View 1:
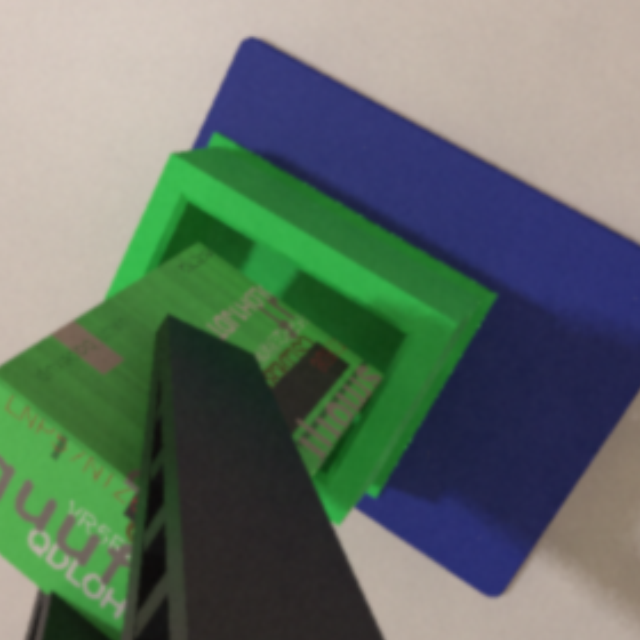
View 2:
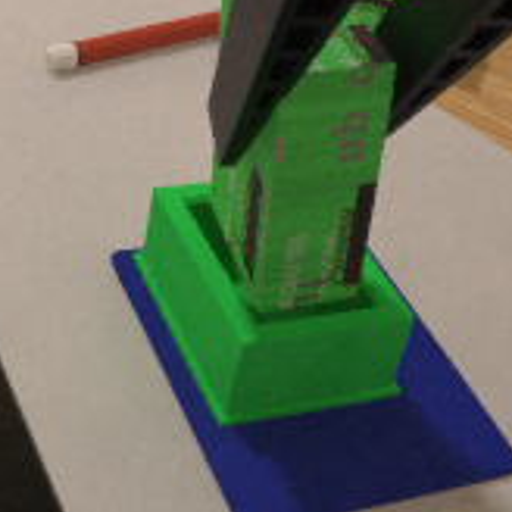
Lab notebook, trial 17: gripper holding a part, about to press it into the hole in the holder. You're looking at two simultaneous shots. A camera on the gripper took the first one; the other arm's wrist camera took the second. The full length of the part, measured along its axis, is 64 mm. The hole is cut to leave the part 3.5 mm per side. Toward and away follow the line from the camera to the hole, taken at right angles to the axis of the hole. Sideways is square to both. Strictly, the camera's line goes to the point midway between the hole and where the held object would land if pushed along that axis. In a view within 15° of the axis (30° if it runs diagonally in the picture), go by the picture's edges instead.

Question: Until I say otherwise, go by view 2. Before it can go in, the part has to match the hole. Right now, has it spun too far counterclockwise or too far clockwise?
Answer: clockwise
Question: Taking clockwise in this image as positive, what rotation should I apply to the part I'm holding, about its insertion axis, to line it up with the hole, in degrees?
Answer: -5°
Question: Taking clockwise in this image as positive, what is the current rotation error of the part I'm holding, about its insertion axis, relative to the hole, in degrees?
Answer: +5°
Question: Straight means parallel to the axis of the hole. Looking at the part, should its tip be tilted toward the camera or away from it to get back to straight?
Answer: toward
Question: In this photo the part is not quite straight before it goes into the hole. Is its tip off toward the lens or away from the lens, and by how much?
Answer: Away from the lens, 6°
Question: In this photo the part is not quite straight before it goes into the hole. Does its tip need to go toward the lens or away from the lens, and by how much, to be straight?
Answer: Toward the lens, 6°
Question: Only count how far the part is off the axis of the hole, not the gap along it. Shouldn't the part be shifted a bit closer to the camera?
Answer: No
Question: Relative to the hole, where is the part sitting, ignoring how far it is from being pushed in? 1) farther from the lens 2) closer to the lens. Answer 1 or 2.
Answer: 2
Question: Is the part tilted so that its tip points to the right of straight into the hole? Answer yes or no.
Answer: yes
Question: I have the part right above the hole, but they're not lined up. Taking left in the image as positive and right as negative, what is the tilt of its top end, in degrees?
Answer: 5°
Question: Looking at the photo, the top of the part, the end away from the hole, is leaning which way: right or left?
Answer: left
